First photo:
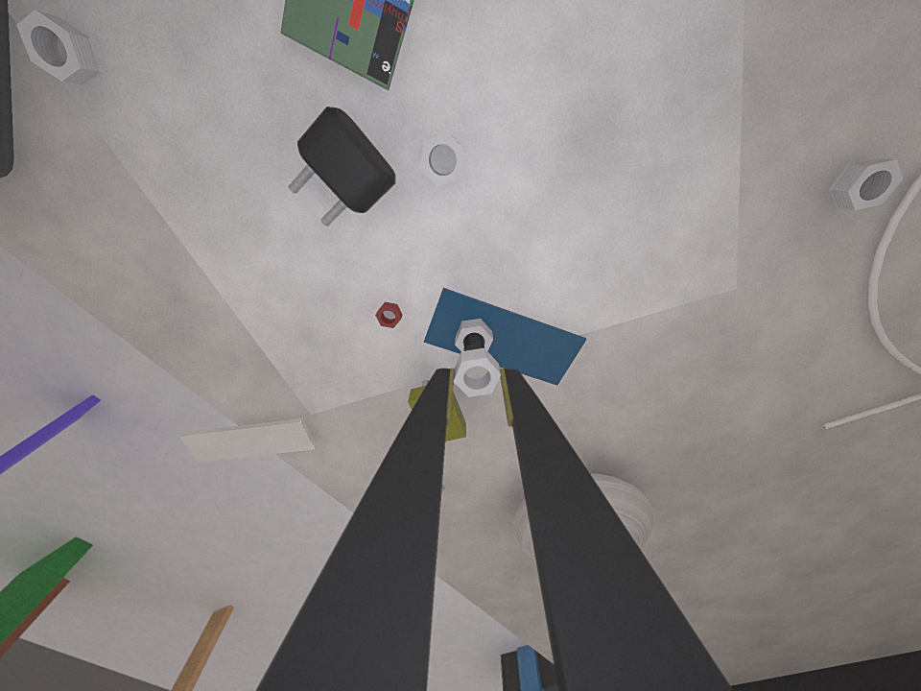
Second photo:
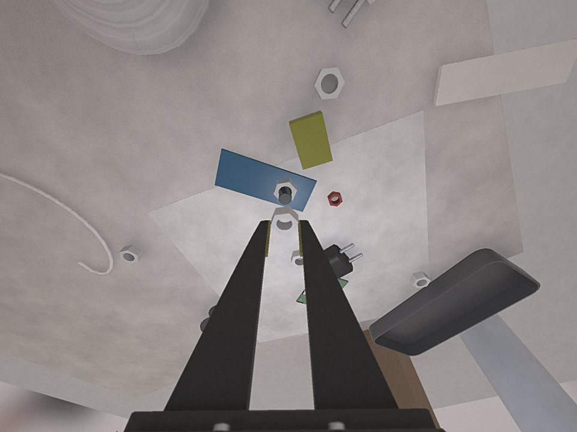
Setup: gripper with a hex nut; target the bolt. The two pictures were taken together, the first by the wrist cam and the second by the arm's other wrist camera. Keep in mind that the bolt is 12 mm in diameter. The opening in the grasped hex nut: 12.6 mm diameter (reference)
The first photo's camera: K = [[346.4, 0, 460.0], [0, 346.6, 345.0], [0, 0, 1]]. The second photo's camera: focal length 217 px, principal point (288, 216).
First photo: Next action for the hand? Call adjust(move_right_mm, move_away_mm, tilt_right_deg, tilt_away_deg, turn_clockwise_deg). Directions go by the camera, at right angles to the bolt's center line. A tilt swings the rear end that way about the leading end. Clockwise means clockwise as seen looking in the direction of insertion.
adjust(-0.5, 5.0, -2, 4, 0)
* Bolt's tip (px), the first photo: (474, 354)
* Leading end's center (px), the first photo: (475, 367)
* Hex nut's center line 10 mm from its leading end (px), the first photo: (477, 377)
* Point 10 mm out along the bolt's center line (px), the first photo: (474, 364)
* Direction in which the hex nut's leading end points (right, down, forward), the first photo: [-0.02, -0.44, 0.90]
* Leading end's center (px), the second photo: (284, 216)
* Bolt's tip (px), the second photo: (285, 199)
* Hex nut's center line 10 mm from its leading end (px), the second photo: (284, 223)
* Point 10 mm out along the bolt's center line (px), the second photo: (285, 204)
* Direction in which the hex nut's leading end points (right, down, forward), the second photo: [0.03, -0.60, 0.80]
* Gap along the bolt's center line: 20 mm
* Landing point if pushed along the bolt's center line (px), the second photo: (285, 204)
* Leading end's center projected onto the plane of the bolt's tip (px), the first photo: (475, 346)
